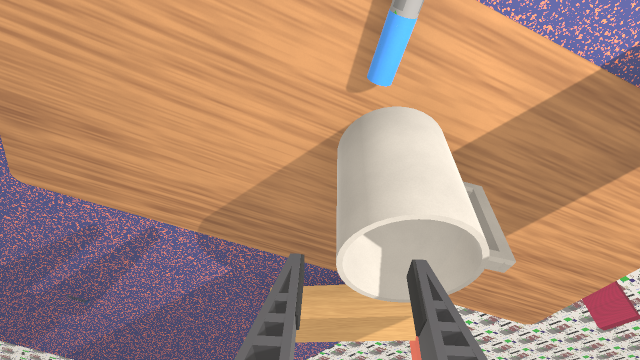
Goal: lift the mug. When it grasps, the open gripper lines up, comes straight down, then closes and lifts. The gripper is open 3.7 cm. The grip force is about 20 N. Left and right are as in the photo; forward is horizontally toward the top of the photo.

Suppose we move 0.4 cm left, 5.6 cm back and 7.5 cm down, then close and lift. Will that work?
Yes
